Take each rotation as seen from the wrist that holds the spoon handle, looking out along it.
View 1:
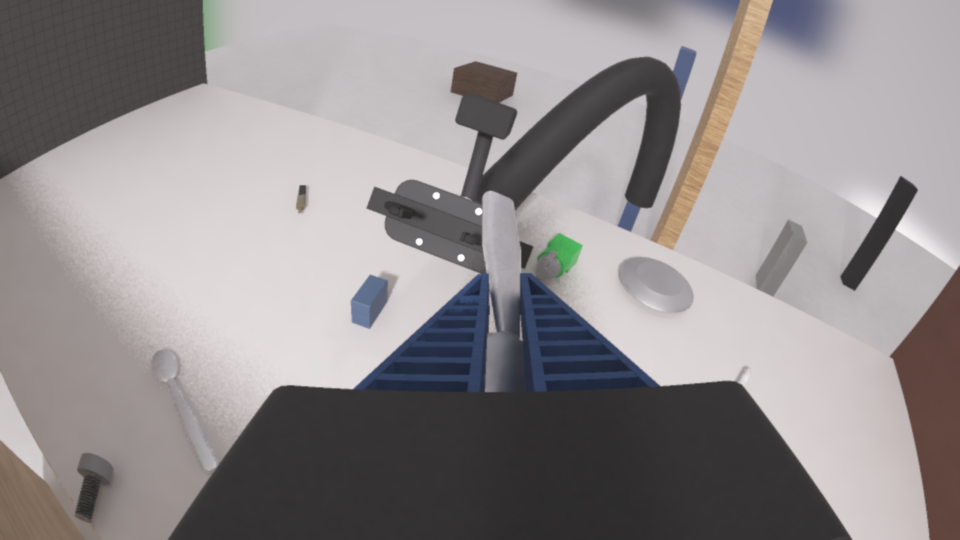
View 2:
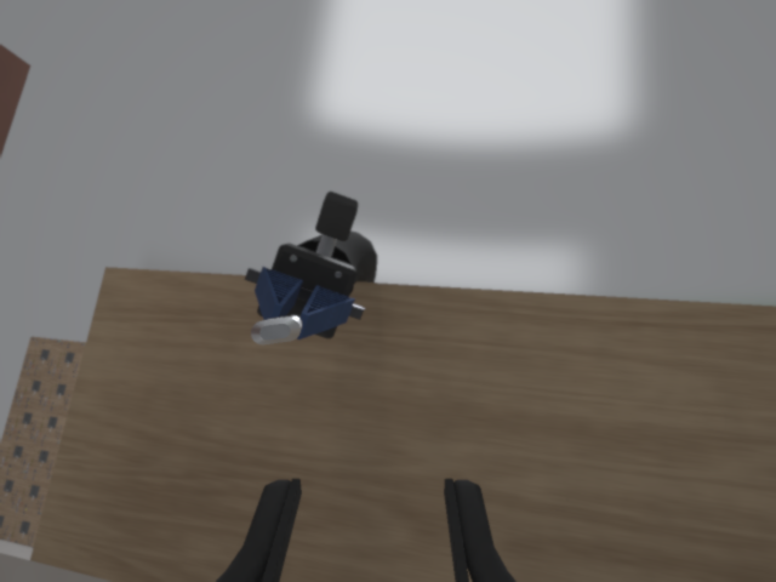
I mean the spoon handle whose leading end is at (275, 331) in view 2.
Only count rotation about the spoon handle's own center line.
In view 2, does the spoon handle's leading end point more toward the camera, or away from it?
toward
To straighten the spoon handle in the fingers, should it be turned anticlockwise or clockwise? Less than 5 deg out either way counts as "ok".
anticlockwise
